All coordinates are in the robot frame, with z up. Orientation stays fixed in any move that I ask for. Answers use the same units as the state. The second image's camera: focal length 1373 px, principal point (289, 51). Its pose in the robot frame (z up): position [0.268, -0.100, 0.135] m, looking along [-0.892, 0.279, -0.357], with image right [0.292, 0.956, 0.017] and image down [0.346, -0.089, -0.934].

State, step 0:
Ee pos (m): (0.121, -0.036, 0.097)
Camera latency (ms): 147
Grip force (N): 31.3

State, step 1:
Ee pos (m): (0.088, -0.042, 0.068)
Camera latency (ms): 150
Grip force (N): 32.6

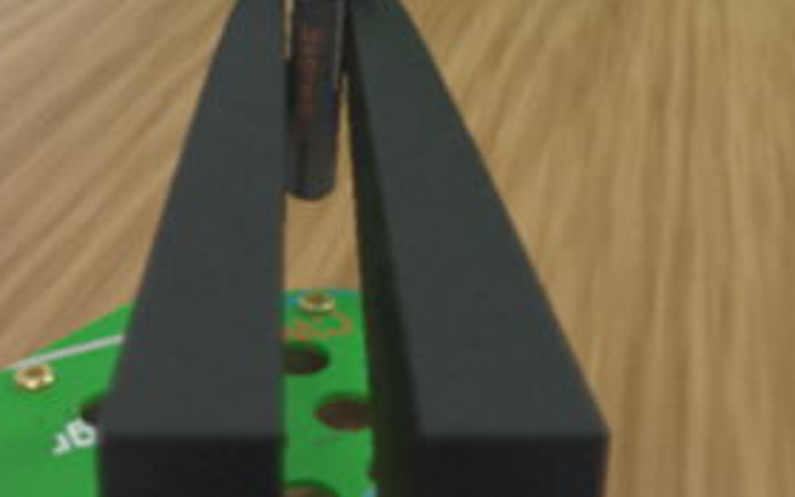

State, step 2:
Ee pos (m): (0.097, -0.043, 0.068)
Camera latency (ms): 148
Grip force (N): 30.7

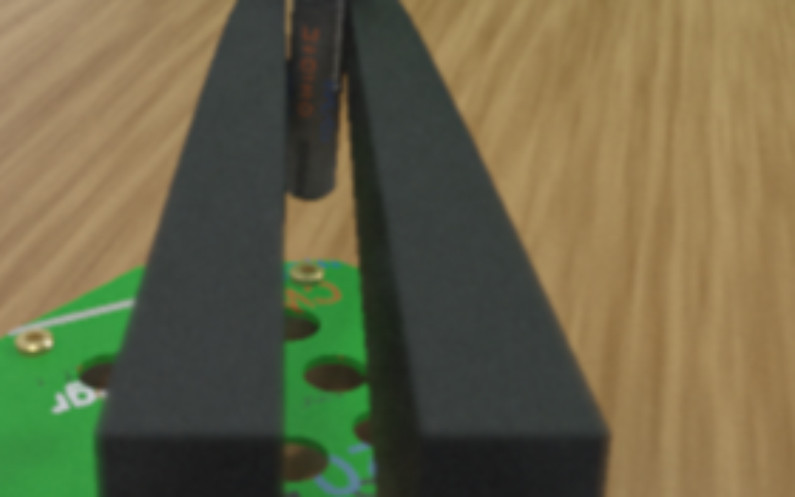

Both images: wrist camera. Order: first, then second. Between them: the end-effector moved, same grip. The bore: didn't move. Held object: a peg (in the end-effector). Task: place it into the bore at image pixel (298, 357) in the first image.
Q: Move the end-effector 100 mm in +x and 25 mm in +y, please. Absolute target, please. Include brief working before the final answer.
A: Now at (0.097, -0.043, 0.068)
Move by (0.100, 0.025, 0.000)
x: 0.097 + 0.100 = 0.197
y: -0.043 + 0.025 = -0.018
z: 0.068 + 0.000 = 0.068
Answer: (0.197, -0.018, 0.068)

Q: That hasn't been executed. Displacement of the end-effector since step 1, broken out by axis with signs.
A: (0.009, -0.001, 0.000)

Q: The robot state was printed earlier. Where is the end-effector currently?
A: (0.097, -0.043, 0.068)
